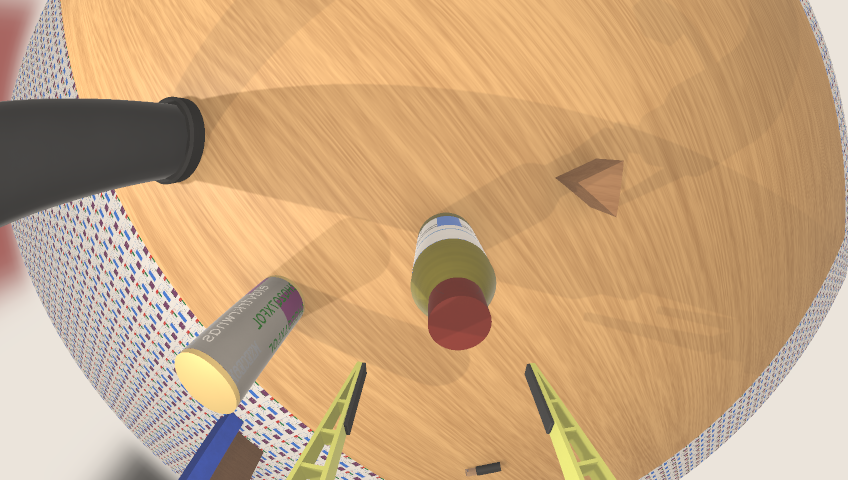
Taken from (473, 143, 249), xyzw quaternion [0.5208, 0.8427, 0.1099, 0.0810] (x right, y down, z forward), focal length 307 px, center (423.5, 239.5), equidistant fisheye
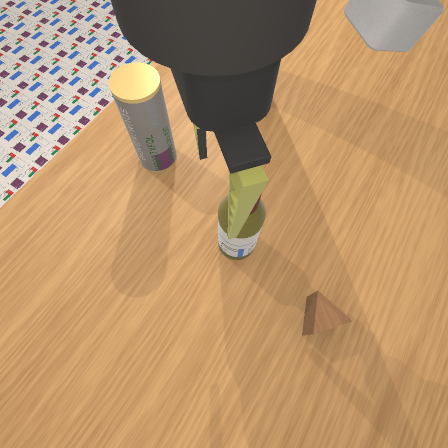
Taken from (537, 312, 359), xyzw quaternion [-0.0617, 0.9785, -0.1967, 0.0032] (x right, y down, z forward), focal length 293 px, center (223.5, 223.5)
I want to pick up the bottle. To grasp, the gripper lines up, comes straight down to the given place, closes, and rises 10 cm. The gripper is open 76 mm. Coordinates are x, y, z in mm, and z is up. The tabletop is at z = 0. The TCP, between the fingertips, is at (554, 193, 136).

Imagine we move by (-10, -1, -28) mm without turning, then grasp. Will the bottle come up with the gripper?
No.

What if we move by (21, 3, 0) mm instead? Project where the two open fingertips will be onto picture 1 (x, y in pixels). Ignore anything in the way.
(358, 396) and (506, 399)

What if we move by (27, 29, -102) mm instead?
(410, 324) and (502, 324)

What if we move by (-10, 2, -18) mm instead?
(384, 335) and (530, 335)

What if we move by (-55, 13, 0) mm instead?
(446, 285) and (611, 284)

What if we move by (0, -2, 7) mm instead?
(360, 376) and (526, 377)

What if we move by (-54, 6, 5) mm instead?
(428, 286) and (604, 285)

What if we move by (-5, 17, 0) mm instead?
(403, 374) and (556, 370)

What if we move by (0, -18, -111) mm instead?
(372, 268) and (468, 270)
